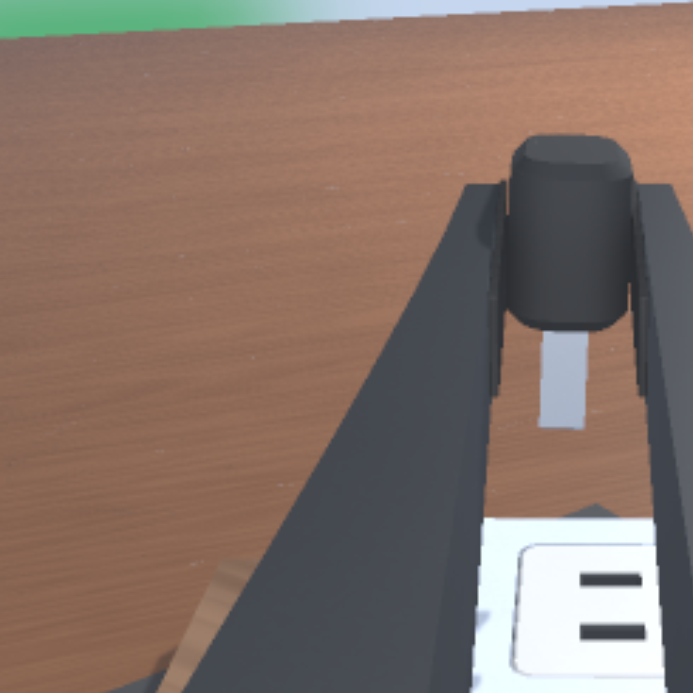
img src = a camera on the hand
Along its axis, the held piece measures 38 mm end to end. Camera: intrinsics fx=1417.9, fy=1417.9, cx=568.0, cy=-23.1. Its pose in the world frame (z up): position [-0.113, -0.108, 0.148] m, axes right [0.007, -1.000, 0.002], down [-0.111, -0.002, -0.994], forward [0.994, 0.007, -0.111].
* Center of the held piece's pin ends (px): (561, 410)
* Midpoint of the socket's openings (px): (611, 605)
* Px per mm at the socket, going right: 7.5
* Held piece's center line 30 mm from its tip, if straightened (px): (562, 208)
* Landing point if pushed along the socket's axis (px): (561, 539)

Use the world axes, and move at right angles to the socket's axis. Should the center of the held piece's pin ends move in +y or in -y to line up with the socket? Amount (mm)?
-y, 6.9 mm

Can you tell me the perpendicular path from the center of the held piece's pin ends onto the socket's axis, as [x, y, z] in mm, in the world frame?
[-17.3, -6.9, 0.0]

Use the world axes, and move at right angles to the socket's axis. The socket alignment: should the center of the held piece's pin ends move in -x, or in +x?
-x

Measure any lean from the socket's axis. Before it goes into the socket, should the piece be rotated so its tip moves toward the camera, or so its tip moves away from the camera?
It should be rotated so its tip moves away from the camera.

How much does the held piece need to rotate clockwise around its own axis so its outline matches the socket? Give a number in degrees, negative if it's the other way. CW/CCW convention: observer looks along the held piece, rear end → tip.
0

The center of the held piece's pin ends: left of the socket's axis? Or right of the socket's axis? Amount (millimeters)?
Left, 7.0 mm

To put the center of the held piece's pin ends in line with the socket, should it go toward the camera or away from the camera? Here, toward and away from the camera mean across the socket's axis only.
Toward

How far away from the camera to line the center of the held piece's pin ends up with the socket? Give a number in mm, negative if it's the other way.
-17.3
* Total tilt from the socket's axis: 3°
